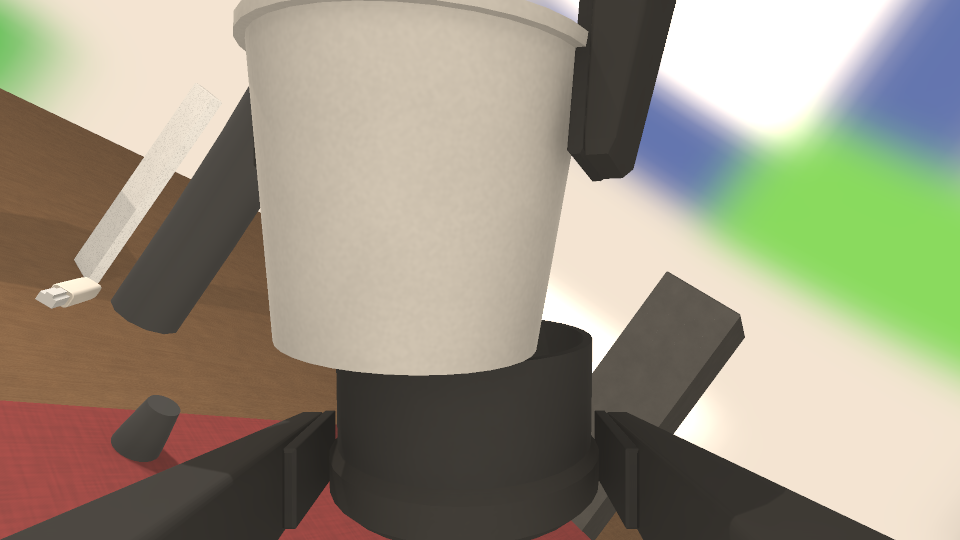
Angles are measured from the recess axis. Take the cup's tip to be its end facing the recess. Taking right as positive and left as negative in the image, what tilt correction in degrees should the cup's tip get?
3°

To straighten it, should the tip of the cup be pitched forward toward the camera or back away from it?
The tip should be pitched forward toward the camera.

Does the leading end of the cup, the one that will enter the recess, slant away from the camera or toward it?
away

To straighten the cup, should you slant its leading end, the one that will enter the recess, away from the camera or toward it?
toward

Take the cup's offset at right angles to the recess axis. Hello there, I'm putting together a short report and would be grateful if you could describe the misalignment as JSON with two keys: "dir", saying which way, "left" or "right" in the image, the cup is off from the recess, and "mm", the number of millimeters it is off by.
{"dir": "left", "mm": 9.9}

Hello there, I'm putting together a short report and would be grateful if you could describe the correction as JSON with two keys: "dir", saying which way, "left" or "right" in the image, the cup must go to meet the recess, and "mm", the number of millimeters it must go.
{"dir": "right", "mm": 9.9}

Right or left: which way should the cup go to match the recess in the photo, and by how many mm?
Right, 9.9 mm

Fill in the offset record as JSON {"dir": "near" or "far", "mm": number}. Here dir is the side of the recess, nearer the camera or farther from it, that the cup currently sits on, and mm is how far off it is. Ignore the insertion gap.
{"dir": "near", "mm": 14.1}
